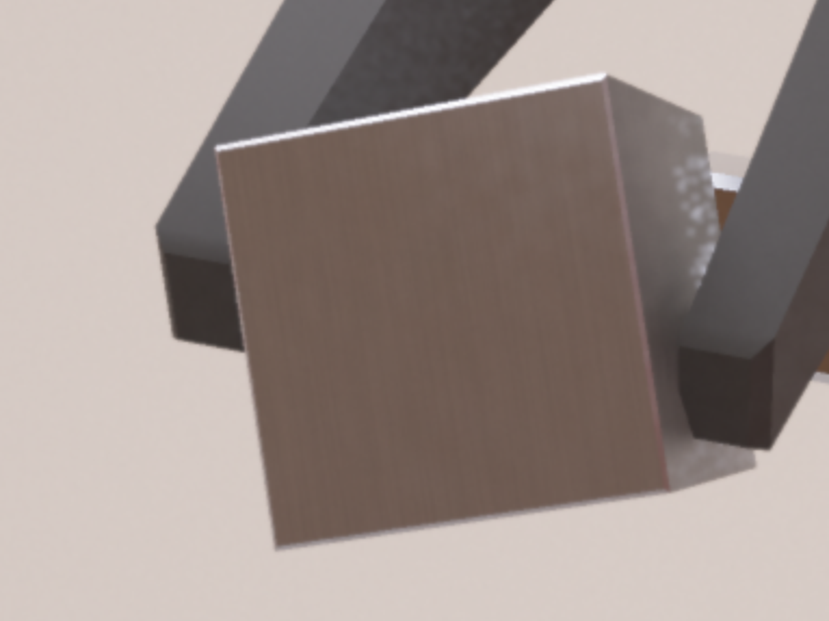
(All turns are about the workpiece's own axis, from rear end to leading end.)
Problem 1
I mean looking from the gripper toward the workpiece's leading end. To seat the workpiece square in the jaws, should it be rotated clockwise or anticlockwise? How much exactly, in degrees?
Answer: 19° anticlockwise
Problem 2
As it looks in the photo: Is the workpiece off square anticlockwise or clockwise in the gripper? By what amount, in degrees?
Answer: 19° anticlockwise
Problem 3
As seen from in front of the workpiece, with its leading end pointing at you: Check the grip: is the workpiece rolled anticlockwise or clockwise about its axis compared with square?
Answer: Anticlockwise
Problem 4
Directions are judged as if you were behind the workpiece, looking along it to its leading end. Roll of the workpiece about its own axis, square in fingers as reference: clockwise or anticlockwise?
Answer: Clockwise
